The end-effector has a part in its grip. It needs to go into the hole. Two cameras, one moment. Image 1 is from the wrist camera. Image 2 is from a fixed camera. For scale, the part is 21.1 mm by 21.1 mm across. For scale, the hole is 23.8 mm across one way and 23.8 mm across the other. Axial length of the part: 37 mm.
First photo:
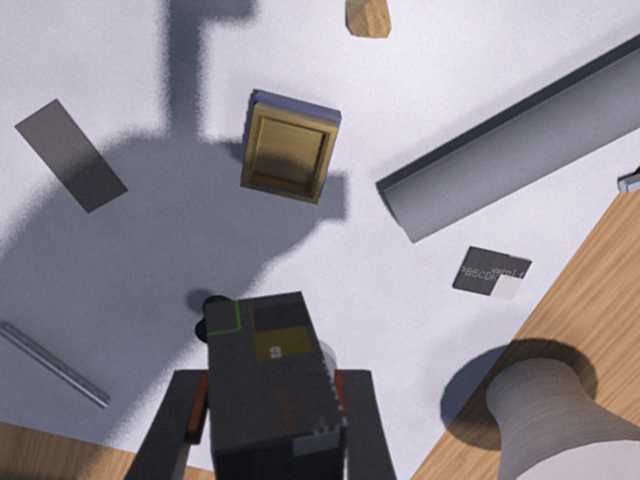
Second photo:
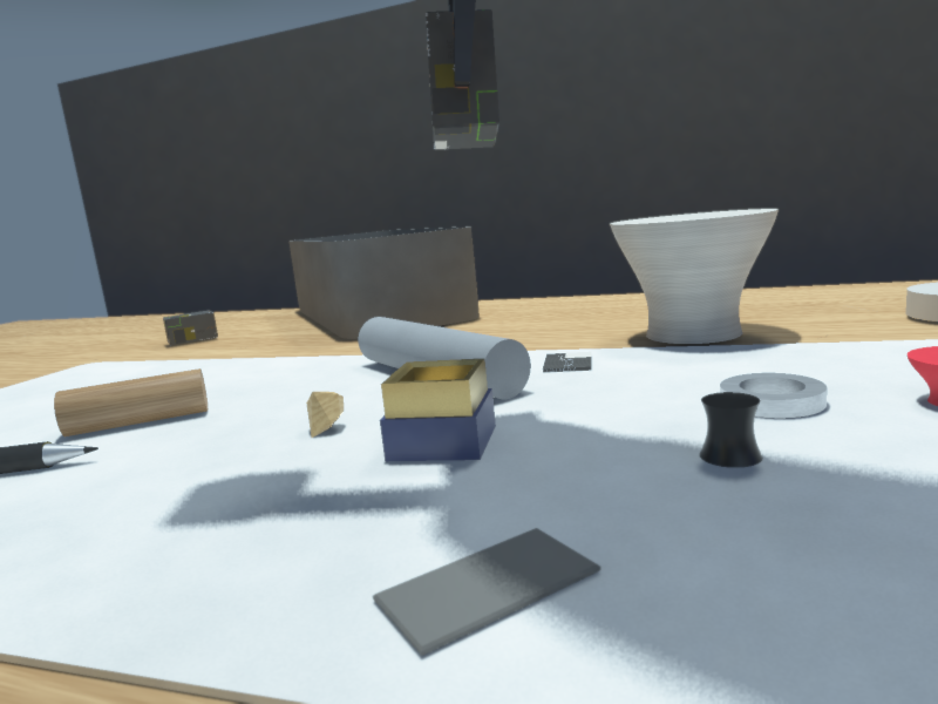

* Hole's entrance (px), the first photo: (287,158)
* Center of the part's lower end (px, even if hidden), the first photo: (257,331)
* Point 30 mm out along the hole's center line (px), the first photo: (280,186)
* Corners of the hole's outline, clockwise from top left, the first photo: (262,119), (326,135), (310,194), (250,180)
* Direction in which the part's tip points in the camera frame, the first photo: [-0.24, -0.48, 0.84]
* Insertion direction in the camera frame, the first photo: [0.00, -0.46, 0.89]
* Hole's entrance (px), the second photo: (435,370)
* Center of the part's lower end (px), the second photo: (465,138)
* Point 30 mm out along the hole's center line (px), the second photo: (426,287)
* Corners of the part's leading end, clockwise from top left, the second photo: (434,128), (497,125), (492,147), (435,149)
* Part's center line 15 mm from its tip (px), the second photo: (462,93)
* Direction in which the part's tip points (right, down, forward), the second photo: [0.06, 1.00, -0.03]
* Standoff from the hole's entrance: 77.9 mm
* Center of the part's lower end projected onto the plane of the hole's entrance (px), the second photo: (486,366)
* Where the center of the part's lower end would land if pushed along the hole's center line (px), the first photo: (283,203)

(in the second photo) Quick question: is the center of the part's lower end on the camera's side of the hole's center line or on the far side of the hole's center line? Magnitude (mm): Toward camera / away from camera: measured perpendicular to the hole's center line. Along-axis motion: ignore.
Camera's side, 1.9 mm

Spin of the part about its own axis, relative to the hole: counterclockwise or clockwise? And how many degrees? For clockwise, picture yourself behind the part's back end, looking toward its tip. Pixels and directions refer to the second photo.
Counterclockwise, 14.4°

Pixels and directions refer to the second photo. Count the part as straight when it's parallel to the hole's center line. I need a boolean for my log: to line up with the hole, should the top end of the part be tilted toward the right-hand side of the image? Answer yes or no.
no

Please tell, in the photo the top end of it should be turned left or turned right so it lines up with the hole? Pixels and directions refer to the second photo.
left

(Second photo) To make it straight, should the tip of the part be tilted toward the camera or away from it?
The tip should be tilted 13.8° away from the camera.

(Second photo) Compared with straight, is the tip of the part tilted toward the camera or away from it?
The tip is tilted 13.8° toward the camera.

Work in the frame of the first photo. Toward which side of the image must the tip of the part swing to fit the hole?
Right

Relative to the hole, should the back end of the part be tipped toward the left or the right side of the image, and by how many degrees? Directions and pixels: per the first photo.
Toward the left side, 14.0 degrees
